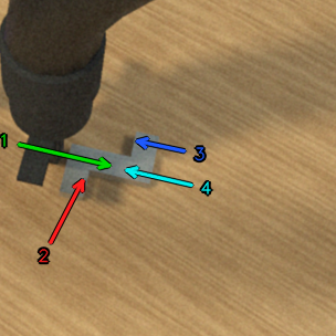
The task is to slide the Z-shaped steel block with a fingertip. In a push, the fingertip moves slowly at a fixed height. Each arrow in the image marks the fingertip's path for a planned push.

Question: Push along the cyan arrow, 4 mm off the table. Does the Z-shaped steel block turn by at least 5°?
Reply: No.
